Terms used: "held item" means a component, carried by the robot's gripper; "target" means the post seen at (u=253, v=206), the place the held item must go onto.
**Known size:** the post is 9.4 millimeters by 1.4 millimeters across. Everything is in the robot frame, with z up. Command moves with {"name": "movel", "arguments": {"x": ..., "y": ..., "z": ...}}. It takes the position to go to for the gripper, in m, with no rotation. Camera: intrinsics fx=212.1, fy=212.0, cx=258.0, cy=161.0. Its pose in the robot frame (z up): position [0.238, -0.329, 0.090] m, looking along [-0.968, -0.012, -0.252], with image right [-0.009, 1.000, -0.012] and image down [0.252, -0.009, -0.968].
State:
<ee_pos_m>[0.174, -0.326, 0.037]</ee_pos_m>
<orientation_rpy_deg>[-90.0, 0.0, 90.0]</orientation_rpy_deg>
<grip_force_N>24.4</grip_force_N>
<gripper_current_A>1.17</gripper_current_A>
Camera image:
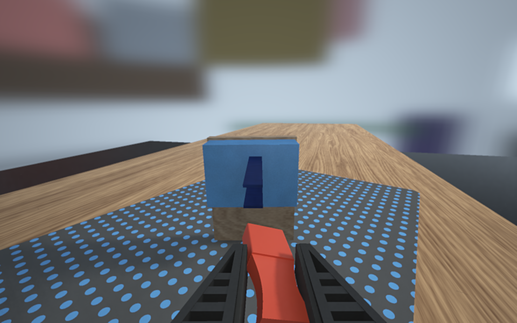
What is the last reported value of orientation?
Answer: [-90.0, 0.0, 90.0]

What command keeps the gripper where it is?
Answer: {"name": "movel", "arguments": {"x": 0.174, "y": -0.326, "z": 0.037}}

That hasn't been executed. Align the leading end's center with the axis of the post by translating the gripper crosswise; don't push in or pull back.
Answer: {"name": "movel", "arguments": {"x": 0.174, "y": -0.330, "z": 0.042}}
